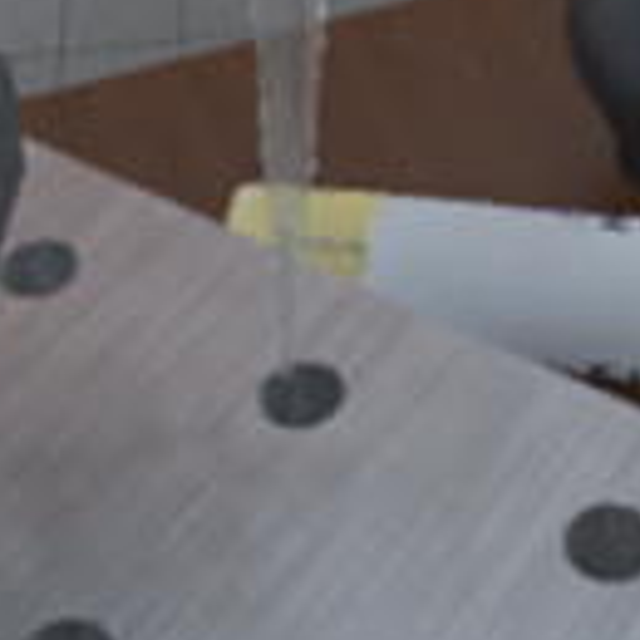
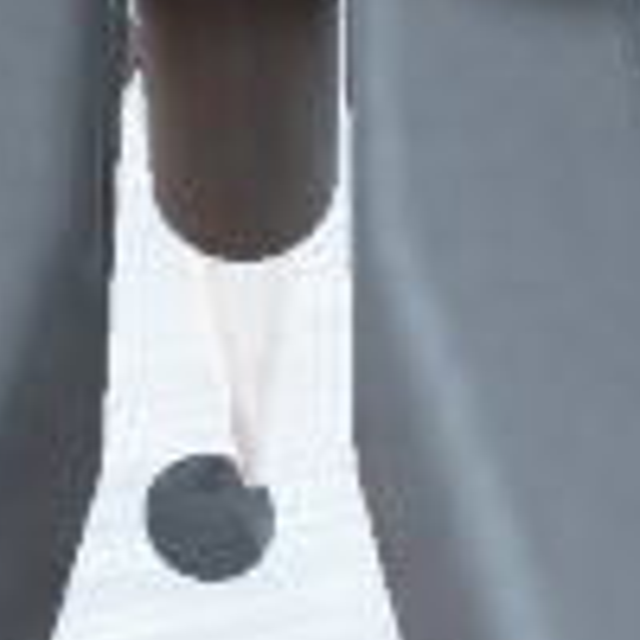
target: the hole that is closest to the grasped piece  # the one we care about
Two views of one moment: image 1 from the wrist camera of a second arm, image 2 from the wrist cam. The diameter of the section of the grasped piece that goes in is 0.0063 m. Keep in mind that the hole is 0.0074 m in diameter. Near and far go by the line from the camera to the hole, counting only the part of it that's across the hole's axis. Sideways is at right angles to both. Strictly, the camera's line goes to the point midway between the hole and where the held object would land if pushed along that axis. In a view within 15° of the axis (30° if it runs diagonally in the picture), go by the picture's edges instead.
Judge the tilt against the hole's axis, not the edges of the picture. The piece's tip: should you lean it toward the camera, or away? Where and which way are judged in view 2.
toward

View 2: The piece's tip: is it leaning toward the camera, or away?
away

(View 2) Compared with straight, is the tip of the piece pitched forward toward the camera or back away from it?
The tip is pitched back away from the camera.

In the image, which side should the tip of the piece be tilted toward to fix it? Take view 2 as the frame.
Left

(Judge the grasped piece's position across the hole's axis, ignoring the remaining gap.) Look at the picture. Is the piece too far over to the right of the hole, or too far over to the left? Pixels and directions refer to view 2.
right

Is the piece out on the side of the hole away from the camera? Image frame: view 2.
Yes

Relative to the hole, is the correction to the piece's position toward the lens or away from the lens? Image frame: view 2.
Toward the lens

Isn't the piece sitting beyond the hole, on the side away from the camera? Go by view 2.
Yes
